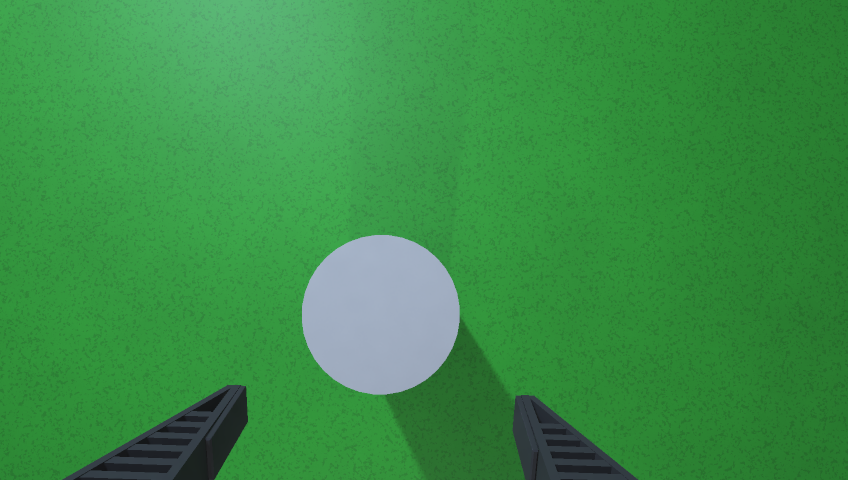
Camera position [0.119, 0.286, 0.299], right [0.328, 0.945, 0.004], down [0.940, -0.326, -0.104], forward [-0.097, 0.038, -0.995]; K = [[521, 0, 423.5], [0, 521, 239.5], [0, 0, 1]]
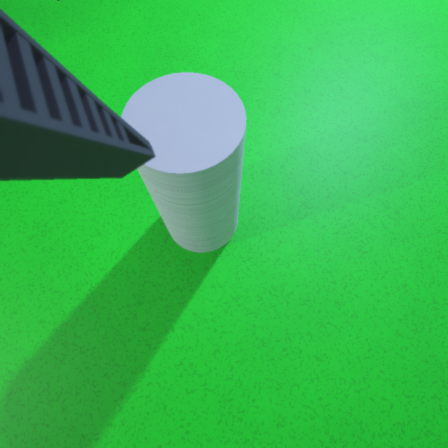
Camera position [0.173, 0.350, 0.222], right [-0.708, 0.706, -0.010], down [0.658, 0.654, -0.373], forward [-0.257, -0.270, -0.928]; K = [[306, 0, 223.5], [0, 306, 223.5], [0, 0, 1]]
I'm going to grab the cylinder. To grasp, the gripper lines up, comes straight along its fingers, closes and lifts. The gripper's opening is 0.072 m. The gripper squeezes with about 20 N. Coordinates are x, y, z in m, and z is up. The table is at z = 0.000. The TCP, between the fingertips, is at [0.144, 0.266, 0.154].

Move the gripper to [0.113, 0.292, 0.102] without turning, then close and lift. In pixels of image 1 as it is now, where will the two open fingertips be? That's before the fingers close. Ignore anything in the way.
[336, 272] and [526, 279]

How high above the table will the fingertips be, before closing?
0.102 m

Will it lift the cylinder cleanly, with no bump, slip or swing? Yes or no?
No
